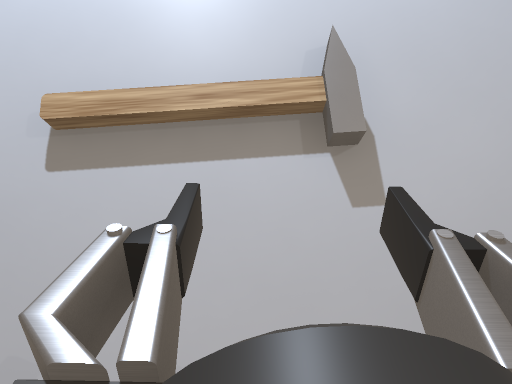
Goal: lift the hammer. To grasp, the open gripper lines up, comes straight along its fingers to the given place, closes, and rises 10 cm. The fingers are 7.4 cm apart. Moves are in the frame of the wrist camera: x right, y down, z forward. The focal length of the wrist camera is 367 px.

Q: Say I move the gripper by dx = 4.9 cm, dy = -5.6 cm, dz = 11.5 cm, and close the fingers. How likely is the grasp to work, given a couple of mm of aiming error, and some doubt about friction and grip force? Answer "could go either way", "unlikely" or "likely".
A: could go either way

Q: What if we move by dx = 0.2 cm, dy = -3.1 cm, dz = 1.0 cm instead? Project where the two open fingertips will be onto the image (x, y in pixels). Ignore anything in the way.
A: (209, 135) and (380, 137)

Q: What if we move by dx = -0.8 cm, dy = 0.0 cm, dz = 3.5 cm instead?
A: (195, 204) and (342, 206)

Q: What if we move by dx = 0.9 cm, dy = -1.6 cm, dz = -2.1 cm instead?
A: (219, 164) and (432, 168)

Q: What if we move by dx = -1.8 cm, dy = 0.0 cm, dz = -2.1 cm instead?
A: (141, 209) and (352, 213)
